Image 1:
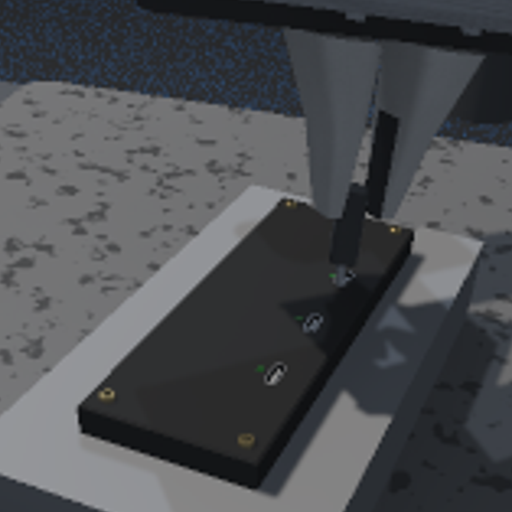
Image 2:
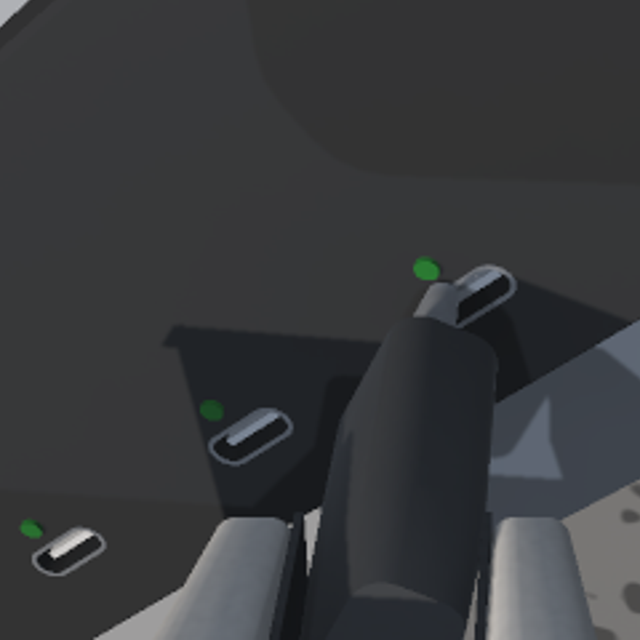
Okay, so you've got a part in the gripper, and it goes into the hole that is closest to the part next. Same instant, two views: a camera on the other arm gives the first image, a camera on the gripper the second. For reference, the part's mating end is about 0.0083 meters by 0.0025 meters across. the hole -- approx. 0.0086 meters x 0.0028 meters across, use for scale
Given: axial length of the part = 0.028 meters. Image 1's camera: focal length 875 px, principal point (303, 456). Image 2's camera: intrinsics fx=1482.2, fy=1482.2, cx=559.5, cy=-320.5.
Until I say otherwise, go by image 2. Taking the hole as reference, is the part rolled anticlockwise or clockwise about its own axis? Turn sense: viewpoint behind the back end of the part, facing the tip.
Anticlockwise
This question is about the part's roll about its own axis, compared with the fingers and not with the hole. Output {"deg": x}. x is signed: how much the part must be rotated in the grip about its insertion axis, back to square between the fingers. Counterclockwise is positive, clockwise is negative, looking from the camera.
{"deg": 25.9}
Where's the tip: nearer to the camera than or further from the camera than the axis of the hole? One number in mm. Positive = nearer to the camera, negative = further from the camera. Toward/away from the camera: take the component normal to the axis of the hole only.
-2
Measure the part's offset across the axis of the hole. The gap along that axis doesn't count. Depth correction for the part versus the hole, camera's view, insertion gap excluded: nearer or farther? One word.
nearer
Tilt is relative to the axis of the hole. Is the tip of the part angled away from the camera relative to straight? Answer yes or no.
yes
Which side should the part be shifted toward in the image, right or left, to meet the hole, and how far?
Right, 3 mm
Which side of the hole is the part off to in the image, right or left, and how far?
Left, 3 mm
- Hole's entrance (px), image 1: (344, 279)
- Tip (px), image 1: (338, 281)
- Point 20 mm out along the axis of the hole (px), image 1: (351, 219)
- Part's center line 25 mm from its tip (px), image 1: (352, 199)
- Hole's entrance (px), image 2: (467, 299)
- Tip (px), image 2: (427, 321)
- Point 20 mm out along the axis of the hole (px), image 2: (405, 546)
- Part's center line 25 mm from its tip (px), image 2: (387, 612)
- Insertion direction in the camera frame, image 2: [0.14, -0.43, 0.89]
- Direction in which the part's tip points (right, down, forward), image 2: [0.01, -0.30, 0.95]
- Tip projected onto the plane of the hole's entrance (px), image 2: (430, 311)
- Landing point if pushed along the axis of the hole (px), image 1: (338, 284)
